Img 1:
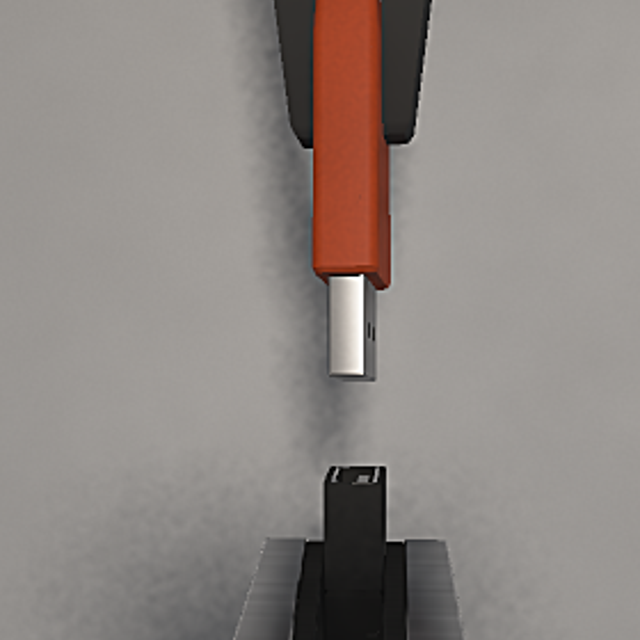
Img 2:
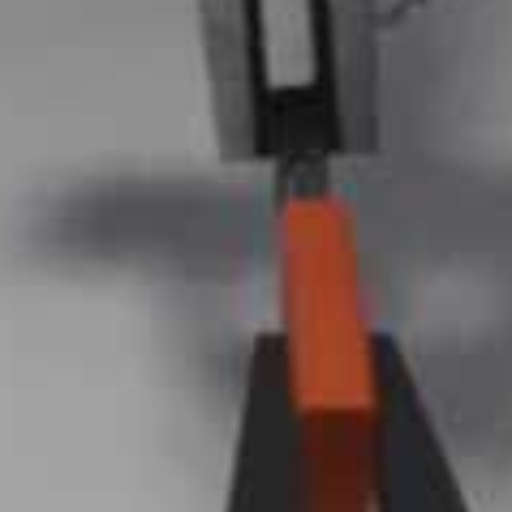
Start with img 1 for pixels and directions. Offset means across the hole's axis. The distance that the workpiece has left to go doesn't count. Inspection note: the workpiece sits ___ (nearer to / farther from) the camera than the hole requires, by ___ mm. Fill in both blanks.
Nearer to, 5.4 mm
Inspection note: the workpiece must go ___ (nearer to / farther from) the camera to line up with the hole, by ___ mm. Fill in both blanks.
Farther from, 5.4 mm
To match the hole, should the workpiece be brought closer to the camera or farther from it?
Farther
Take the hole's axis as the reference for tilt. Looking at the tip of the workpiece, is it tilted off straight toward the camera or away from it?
Toward
